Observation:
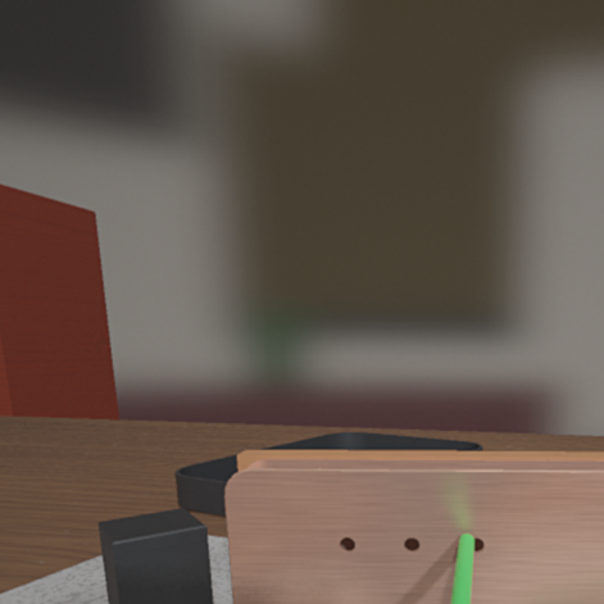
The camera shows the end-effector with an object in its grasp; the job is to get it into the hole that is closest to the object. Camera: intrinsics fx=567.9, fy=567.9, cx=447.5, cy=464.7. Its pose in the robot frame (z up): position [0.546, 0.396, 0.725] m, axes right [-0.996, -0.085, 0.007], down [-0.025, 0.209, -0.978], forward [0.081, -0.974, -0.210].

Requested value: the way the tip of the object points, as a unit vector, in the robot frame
[0.02, -1.00, -0.02]
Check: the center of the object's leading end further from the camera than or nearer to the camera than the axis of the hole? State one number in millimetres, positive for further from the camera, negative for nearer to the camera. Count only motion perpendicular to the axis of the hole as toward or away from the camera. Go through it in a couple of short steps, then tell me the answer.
Tip at (466, 540), hole at (476, 545)
Gap along the axis ≈ 2.7 mm
Pushed straight in, it lands at (466, 538)
Its miss has a component of 8.9 px nearer to the camera
Scale that way ≈ 3.0 px/mm
Offset = 8.9 / 3.0 = 3.0 mm
Final answer: -3.0
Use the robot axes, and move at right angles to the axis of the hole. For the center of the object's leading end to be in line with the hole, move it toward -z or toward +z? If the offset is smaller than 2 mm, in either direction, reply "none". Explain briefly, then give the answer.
Move to the right ≈ 2.8 mm, along [-0.99, -0.09, 0.14]
Move further from the camera ≈ 3.0 mm, along [-0.14, -0.01, -0.99]
z: 2.8 × 0.14 + 3.0 × -0.99 = -2.6 mm
Final answer: -z
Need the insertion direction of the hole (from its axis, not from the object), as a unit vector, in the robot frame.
[0.09, -1.00, 0.00]
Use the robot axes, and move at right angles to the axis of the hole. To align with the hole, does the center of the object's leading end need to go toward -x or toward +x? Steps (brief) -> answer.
Move to the right ≈ 2.8 mm, along [-0.99, -0.09, 0.14]
Move further from the camera ≈ 3.0 mm, along [-0.14, -0.01, -0.99]
x: 2.8 × -0.99 + 3.0 × -0.14 = -3.2 mm
Final answer: -x
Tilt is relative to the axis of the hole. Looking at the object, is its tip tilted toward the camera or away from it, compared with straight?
away
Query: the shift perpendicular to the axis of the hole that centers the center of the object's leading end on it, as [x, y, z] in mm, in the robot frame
[-3.2, -0.3, -2.5]
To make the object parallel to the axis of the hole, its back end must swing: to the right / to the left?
right
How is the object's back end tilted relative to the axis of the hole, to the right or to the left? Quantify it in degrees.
left, 4°
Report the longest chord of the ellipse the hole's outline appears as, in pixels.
16 px
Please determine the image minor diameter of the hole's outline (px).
15 px
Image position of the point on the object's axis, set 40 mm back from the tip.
(461, 593)
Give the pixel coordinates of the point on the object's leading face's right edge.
(474, 540)
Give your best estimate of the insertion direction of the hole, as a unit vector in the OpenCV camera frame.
[-0.01, -0.21, 0.98]
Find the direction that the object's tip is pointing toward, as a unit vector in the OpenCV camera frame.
[0.06, -0.19, 0.98]
